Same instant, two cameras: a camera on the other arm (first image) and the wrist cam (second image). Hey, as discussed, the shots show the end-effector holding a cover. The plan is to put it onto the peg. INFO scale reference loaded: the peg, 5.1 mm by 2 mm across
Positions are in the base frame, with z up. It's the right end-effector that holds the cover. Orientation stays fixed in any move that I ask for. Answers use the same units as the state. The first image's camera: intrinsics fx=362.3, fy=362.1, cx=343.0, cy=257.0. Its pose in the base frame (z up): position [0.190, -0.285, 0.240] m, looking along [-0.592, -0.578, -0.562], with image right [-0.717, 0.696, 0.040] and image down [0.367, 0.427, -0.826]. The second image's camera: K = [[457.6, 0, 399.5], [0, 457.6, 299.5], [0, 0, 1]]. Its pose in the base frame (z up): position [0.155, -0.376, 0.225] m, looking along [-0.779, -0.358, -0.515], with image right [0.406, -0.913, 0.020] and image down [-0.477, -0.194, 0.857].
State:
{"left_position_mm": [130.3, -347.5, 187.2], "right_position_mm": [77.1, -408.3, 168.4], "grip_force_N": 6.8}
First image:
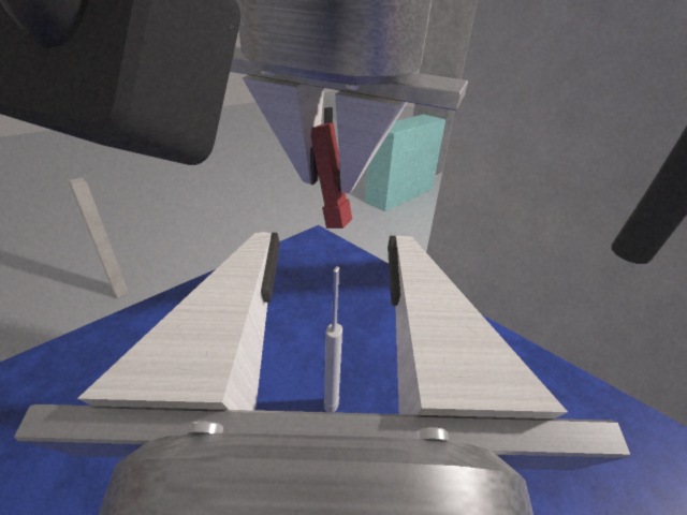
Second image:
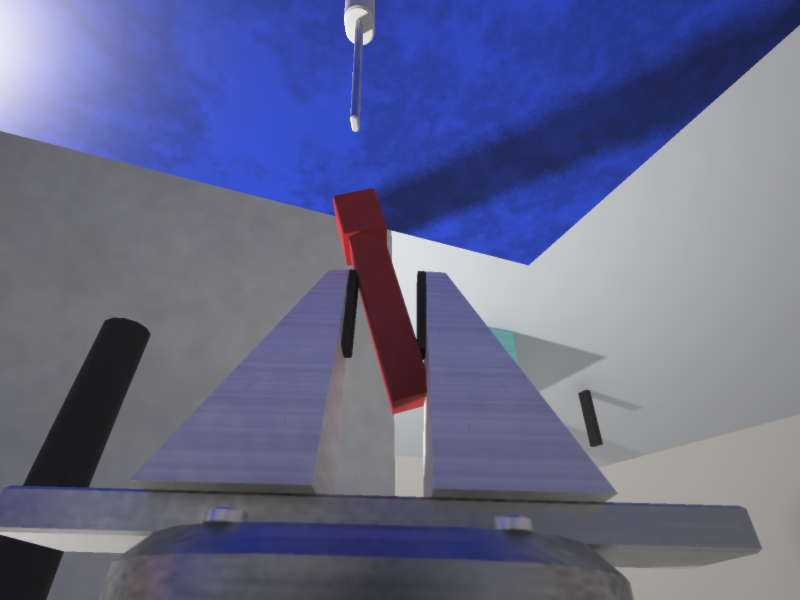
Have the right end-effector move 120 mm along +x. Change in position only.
[120.0, 0.0, 0.0]
